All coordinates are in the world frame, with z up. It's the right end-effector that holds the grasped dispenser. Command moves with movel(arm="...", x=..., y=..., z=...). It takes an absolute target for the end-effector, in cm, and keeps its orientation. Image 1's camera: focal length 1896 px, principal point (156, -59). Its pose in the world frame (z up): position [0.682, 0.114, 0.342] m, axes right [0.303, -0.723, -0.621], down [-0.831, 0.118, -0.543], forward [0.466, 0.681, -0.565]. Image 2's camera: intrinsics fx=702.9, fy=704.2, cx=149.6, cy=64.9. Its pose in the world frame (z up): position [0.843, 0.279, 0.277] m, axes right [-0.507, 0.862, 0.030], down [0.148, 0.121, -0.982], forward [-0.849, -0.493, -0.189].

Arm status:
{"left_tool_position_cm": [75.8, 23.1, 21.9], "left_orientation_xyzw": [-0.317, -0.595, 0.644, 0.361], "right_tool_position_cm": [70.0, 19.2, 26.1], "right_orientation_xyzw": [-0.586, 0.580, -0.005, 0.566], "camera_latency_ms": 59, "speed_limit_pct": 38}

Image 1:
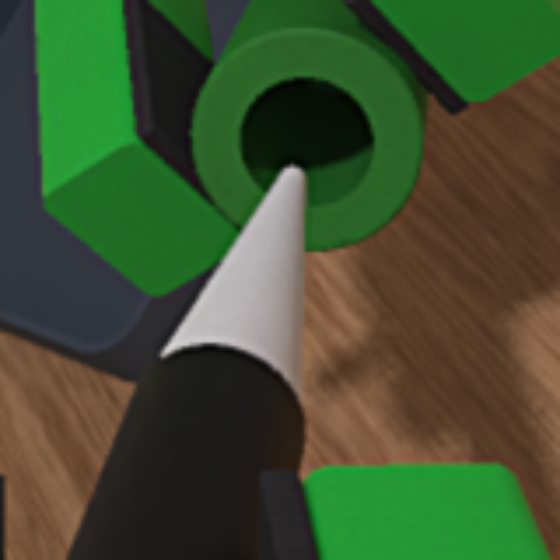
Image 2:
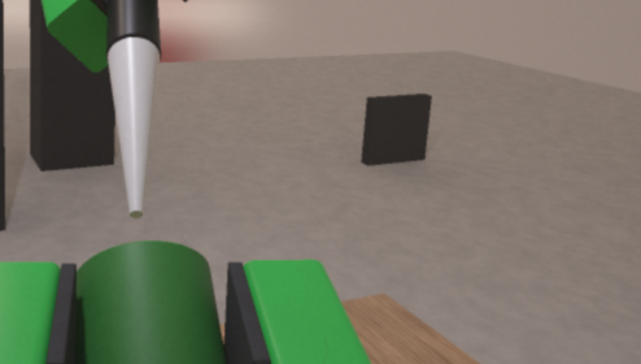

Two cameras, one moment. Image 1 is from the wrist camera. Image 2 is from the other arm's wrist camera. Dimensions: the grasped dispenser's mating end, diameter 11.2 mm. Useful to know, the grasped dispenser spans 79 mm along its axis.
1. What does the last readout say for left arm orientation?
[-0.317, -0.595, 0.644, 0.361]
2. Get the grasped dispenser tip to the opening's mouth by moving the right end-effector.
movel(arm="right", x=70.7, y=19.8, z=25.5)
